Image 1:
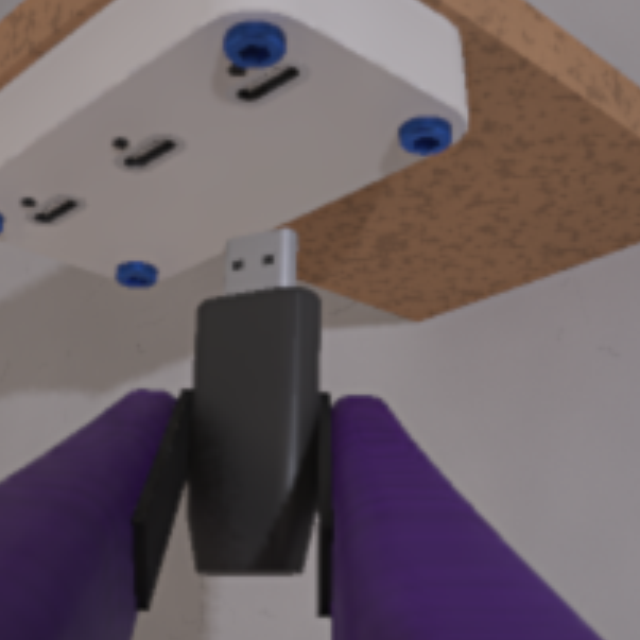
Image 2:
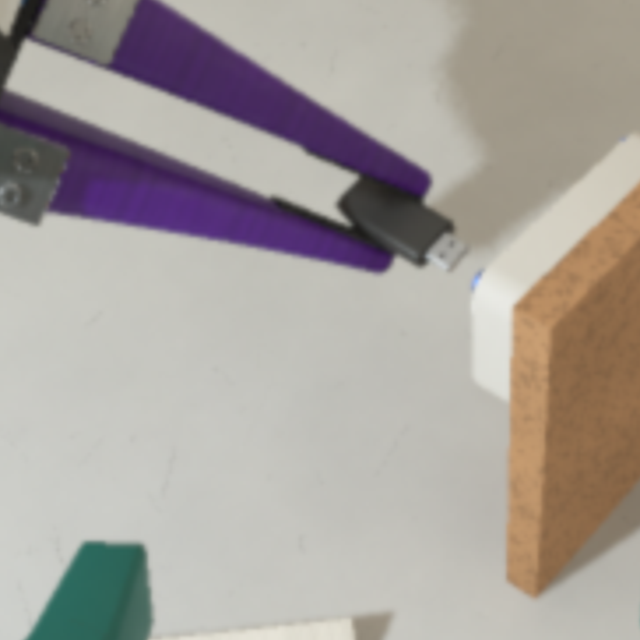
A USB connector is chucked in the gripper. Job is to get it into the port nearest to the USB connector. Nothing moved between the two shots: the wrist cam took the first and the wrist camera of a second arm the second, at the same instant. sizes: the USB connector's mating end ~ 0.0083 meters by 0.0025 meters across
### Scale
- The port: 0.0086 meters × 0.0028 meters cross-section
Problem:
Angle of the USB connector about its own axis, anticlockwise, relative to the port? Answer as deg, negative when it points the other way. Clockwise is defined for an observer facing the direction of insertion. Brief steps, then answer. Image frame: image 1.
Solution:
Across its tip, its midline runs from (228, 243) to (295, 230)
Matched to the port, that would run from (235, 246) to (288, 226)
So it's rolled about 17° clockwise
Final answer: -17
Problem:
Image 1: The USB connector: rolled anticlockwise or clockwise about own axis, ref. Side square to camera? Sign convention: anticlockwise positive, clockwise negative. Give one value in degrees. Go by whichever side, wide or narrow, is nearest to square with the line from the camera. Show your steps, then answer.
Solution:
Across its tip, its midline runs from (228, 243) to (295, 230)
Square to the camera, that would run from (221, 234) to (300, 238)
So it's rolled about 32° anticlockwise
Final answer: +32
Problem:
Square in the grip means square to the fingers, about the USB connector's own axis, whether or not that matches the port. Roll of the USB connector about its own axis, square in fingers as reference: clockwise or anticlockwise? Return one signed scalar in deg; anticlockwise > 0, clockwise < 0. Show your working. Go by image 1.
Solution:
Across its tip, its midline runs from (228, 243) to (295, 230)
Square in the fingers, that would run from (221, 235) to (300, 237)
So it's rolled about 29° anticlockwise
Final answer: +29
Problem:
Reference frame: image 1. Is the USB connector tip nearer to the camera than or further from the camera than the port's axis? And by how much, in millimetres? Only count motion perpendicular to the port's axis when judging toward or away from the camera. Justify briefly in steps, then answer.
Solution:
Image 1: tip at (261, 236), port at (267, 83)
Image 2: tip at (459, 259), port at (501, 291)
Let g be the gap along the axis, d the offset away from image 1's camera, and s the offset to the right in image 1
s ≈ -0.6 mm
In image 1 it looks 15.9 mm out along the axis: 0.84 g + 0.54 d = 15.9
In image 2 it looks 11.9 mm out along the axis: 0.91 g - 0.41 d - 0.08 s = 11.9
Solving: g = 15.5 mm, d = 5.4 mm
Final answer: 5.4 mm further
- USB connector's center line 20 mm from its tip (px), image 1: (253, 425)
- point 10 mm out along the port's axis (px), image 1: (267, 166)
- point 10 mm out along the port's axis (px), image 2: (465, 271)
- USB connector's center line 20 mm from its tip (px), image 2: (395, 219)
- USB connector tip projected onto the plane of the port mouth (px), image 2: (513, 289)
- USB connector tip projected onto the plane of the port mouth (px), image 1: (261, 109)
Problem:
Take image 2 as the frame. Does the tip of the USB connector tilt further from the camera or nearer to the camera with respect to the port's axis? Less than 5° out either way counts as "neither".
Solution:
neither
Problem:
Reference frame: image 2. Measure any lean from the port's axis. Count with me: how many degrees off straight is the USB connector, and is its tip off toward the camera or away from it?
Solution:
2 degrees, toward the camera.
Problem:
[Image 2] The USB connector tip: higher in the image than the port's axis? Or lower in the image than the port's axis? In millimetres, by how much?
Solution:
1.6 mm higher
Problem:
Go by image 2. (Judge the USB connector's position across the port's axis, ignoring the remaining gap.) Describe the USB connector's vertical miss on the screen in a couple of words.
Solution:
Too far up
